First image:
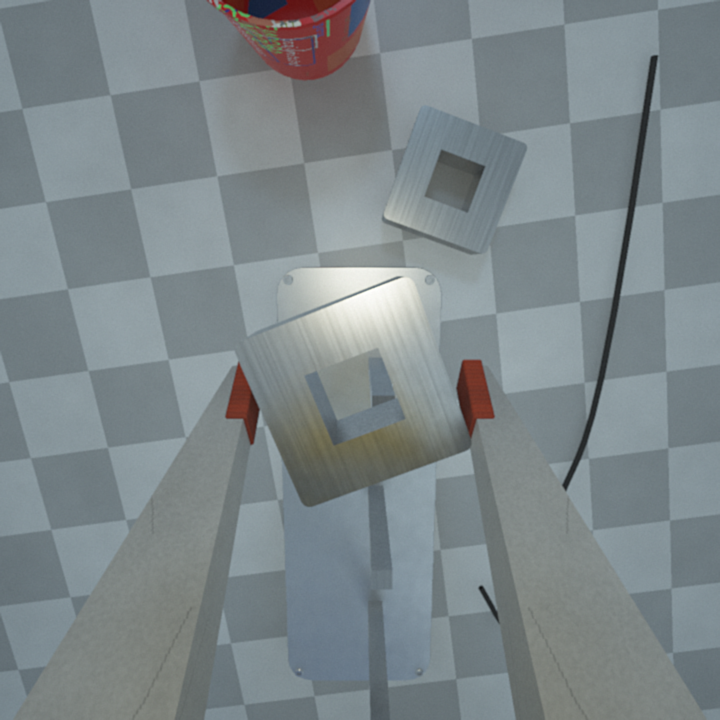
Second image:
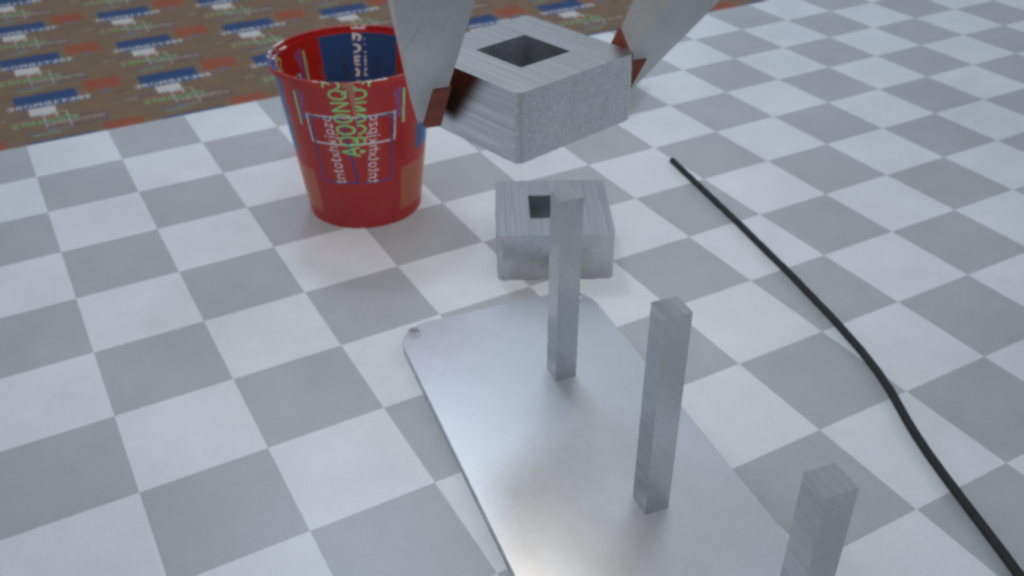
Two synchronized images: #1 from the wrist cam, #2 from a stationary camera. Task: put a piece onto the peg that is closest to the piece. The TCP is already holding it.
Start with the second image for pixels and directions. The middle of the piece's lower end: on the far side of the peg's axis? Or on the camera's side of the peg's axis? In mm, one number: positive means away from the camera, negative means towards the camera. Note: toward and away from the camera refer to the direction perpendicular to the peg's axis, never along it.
9.1
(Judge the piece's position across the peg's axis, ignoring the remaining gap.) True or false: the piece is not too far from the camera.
False
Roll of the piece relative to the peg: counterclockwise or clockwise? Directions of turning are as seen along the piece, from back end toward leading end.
counterclockwise
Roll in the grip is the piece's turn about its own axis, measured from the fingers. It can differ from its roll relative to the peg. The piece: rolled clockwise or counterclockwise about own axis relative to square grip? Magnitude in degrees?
counterclockwise, 21 deg
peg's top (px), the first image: (383, 406)
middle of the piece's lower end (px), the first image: (356, 378)
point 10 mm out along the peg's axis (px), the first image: (385, 416)
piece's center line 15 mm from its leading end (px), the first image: (355, 392)
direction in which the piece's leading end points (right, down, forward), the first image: [0.00, -0.19, 0.98]
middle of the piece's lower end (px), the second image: (522, 117)
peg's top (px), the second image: (567, 193)
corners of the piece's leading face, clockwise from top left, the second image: (414, 115), (526, 76), (631, 119), (518, 165)
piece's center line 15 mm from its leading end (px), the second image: (522, 66)
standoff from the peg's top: 19.5 mm
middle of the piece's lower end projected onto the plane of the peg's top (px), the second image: (522, 178)
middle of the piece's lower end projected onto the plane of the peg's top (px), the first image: (356, 364)
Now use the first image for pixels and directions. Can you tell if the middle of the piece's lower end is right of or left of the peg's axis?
left
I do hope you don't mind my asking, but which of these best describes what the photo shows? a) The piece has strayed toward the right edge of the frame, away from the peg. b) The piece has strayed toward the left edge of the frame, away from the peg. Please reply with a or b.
b
